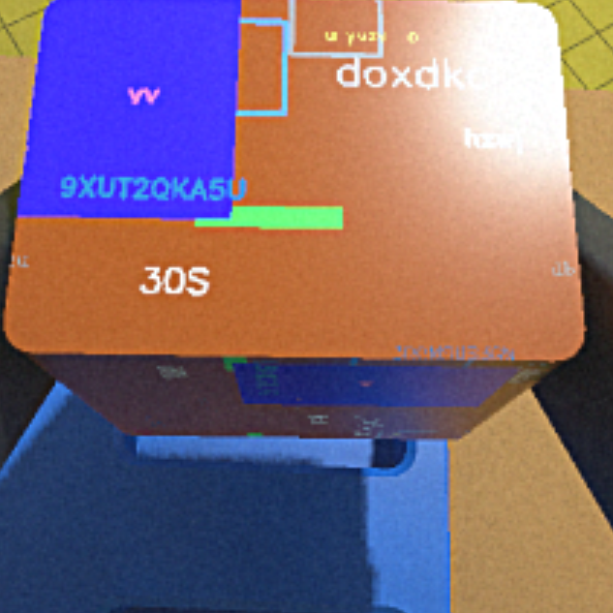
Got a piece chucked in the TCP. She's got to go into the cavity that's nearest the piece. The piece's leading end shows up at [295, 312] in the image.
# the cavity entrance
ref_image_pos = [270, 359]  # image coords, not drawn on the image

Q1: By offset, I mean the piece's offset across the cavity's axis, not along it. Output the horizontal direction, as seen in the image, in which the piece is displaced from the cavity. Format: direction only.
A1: right

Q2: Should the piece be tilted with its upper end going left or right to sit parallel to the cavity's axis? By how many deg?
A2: 2° right

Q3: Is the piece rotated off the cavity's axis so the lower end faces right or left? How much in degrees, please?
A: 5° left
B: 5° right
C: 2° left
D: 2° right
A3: D

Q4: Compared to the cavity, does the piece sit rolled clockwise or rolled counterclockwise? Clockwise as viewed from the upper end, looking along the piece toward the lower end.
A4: Counterclockwise

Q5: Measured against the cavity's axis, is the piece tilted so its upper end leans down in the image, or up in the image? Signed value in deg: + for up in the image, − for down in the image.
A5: -2

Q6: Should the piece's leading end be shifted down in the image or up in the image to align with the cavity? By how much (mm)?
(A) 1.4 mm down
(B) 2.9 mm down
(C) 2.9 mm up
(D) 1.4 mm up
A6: C

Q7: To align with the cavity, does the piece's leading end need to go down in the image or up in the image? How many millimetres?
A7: 2.9 mm up
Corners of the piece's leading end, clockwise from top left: [132, 194], [462, 200], [474, 440], [112, 435]
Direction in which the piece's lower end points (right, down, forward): [-0.02, 0.35, 0.93]
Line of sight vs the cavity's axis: 14°

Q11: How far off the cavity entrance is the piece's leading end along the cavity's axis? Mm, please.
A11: Can't tell exactly when looking along the axis: probably 40 to 61 mm. A side view would settle it.
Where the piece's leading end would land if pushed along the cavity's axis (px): [288, 374]
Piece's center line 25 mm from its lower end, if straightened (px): [301, 260]
